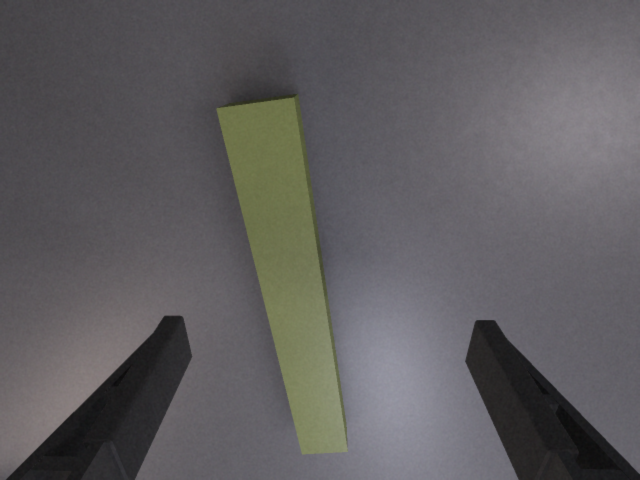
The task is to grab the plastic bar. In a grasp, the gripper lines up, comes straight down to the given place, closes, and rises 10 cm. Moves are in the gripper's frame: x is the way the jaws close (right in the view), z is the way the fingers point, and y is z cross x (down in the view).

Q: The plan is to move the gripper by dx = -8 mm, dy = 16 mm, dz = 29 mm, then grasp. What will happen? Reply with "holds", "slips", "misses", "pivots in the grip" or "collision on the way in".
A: holds
